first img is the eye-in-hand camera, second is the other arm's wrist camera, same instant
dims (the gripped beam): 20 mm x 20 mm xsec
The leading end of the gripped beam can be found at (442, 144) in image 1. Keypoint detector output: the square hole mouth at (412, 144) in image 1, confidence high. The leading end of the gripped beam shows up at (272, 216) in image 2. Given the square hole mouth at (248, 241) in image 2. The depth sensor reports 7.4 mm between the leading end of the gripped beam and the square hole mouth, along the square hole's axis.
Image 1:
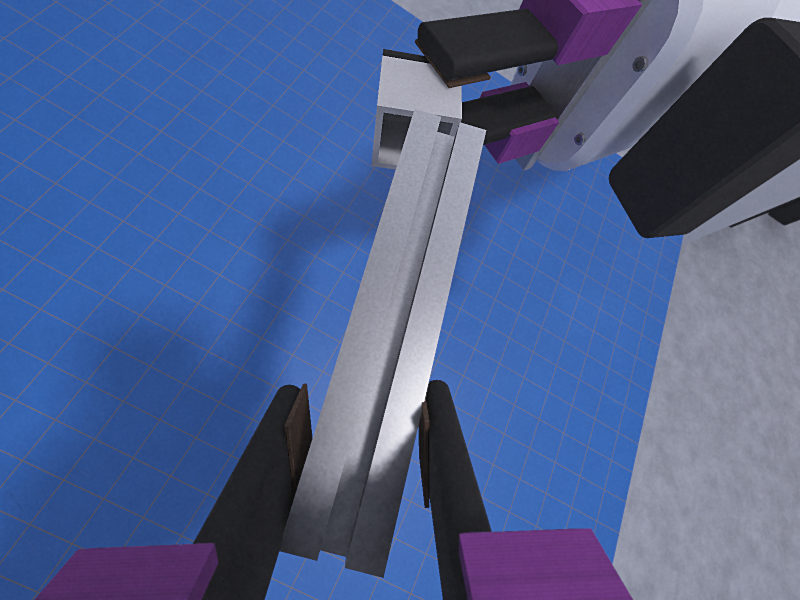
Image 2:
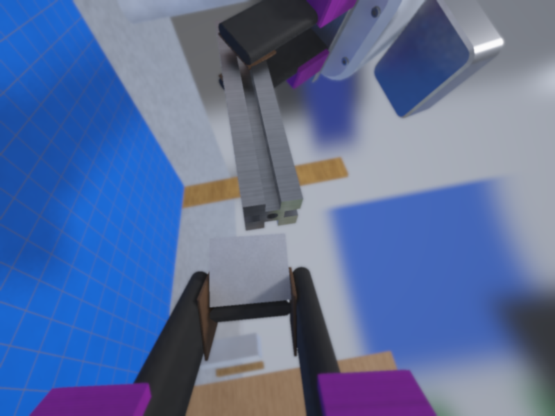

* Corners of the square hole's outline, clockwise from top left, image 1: (383, 112), (453, 123), (437, 171), (377, 162)
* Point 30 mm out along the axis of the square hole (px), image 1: (408, 223)
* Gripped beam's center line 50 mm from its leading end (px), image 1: (399, 302)
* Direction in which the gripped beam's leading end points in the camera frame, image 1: [0.25, -0.92, 0.30]
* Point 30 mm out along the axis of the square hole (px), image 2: (245, 168)
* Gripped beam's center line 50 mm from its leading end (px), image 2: (251, 114)
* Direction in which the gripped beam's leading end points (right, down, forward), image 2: [0.19, 0.88, -0.44]
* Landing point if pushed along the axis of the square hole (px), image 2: (273, 236)
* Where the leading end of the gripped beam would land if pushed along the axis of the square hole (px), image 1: (442, 125)
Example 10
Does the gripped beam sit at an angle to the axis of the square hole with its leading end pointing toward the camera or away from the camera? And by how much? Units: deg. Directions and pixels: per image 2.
Toward, 10.4 degrees
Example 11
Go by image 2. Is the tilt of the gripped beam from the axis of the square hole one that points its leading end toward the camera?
Yes
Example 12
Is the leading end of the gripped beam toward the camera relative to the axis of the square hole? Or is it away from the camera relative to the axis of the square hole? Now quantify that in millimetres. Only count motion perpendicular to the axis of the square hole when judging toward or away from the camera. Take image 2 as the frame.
Toward, 7.4 mm
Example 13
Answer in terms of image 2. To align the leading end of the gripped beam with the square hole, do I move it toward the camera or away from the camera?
Away
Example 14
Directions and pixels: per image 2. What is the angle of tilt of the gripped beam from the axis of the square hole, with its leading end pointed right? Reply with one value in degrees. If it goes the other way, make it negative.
5.8
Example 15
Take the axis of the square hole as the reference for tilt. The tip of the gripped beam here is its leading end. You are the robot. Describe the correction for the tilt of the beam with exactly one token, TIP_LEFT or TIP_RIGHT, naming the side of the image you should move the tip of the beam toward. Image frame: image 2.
TIP_LEFT
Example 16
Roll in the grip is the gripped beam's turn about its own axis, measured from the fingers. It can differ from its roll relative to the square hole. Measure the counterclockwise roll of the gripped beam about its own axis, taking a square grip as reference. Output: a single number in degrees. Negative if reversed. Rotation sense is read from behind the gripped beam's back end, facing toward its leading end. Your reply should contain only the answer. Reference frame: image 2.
-6.1
